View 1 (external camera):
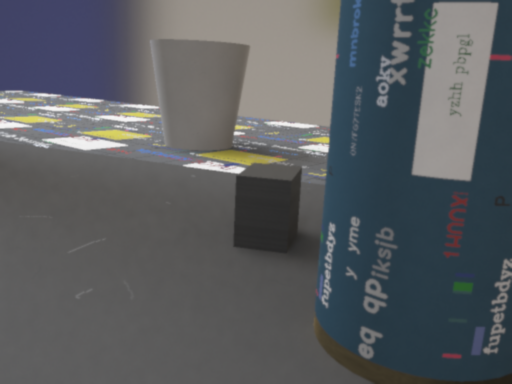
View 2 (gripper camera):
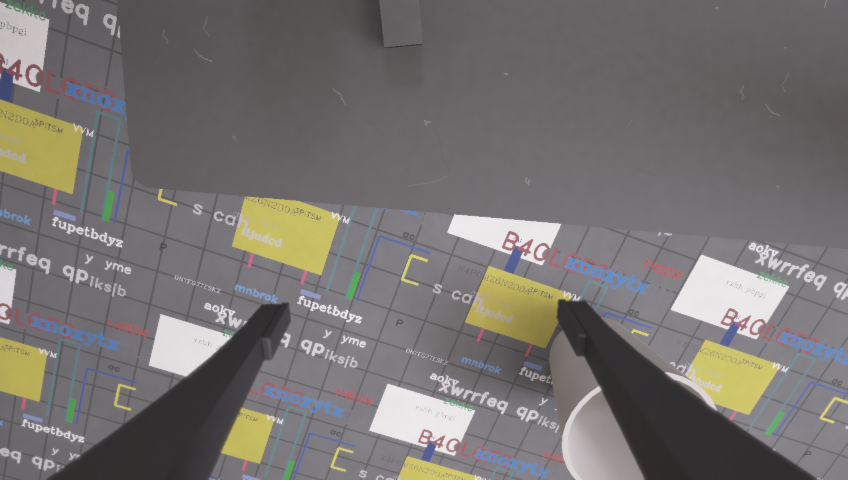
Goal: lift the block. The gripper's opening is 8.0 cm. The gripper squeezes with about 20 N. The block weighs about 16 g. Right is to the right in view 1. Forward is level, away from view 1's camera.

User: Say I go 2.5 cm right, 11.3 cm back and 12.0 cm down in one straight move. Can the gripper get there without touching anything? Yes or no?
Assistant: Yes
